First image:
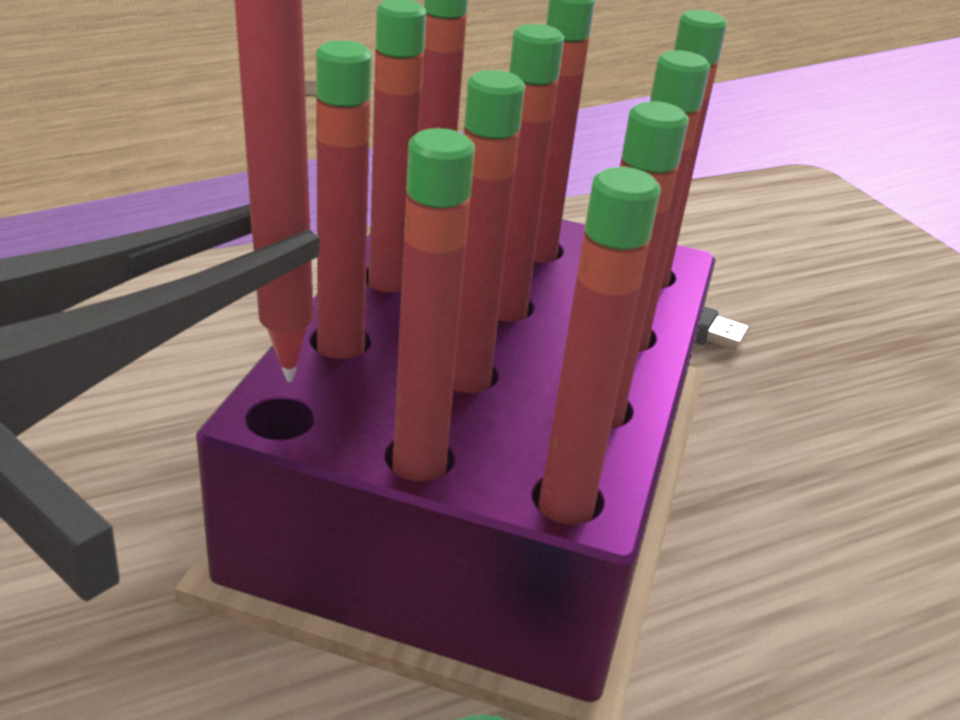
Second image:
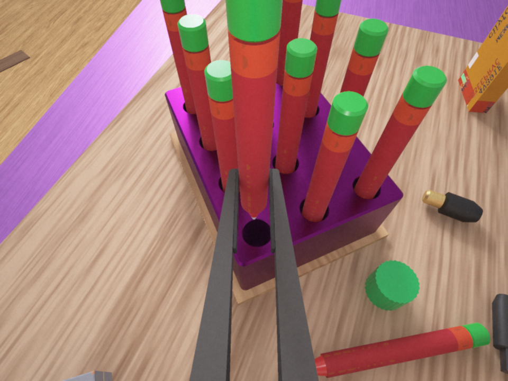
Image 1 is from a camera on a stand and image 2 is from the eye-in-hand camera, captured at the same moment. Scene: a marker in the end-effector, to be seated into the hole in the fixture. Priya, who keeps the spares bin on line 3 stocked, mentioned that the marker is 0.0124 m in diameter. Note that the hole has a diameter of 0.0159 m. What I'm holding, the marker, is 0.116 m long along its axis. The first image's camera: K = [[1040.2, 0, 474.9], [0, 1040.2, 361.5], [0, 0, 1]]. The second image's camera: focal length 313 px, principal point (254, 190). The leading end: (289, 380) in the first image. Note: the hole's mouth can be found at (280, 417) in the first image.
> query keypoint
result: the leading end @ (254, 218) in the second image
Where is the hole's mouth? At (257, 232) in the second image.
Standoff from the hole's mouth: 8.0 mm

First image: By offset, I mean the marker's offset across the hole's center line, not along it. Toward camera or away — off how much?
4.1 mm away from the camera.

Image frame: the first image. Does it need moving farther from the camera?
No.

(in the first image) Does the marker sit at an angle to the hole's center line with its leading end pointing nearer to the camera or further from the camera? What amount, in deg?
1 deg further

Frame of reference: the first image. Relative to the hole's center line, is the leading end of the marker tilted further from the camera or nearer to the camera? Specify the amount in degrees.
1 deg further
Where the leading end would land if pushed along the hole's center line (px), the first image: (290, 406)
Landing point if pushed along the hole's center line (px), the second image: (254, 225)
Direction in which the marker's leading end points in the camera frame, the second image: [0.00, 0.50, 0.86]

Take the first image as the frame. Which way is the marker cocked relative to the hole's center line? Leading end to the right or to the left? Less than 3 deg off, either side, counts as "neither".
neither
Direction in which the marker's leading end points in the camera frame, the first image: [-0.06, 0.79, 0.60]
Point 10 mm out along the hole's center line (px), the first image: (279, 384)
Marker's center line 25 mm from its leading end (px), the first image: (284, 291)
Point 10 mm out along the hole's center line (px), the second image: (257, 224)
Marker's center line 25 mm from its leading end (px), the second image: (253, 195)

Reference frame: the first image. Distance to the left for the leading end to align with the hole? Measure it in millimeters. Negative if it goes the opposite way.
2.4

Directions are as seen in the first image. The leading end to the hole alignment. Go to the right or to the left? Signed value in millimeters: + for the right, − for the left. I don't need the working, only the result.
-2.4
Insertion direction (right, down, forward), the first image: [-0.08, 0.81, 0.58]

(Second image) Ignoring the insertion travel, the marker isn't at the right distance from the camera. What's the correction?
Bring it closer to the camera.

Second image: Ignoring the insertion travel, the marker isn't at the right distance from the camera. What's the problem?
It's too far from the camera.
